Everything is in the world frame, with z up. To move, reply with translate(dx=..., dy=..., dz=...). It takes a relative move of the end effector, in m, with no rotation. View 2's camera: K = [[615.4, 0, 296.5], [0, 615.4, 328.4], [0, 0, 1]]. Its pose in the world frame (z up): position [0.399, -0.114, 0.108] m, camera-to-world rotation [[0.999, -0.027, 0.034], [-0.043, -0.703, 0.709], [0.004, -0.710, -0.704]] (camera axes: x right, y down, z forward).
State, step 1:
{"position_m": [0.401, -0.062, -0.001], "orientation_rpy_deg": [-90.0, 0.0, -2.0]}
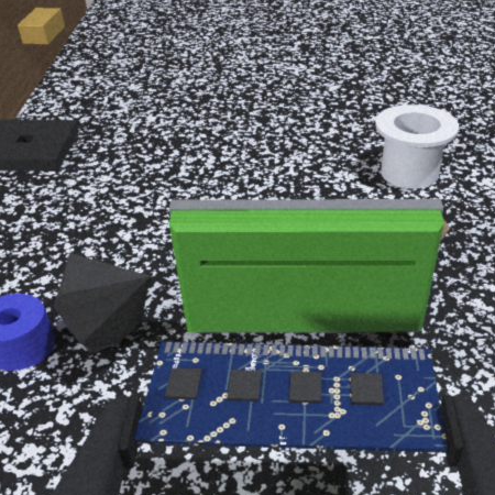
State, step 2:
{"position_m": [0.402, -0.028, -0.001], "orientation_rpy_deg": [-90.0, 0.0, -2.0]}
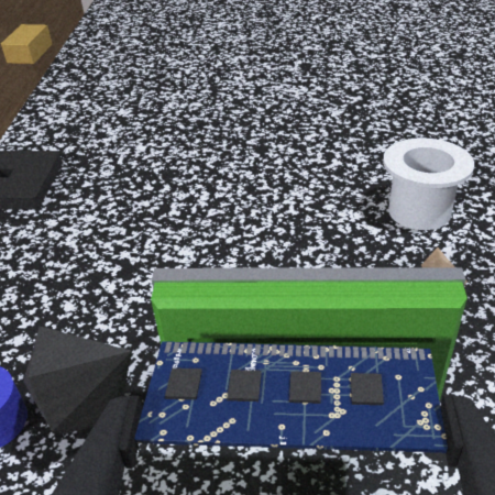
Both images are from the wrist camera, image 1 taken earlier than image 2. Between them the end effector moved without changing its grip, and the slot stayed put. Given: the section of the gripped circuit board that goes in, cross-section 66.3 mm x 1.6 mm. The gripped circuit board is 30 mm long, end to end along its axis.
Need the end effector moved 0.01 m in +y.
translate(dx=0.000, dy=0.010, dz=0.000)

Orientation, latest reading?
[-90.0, 0.0, -2.0]
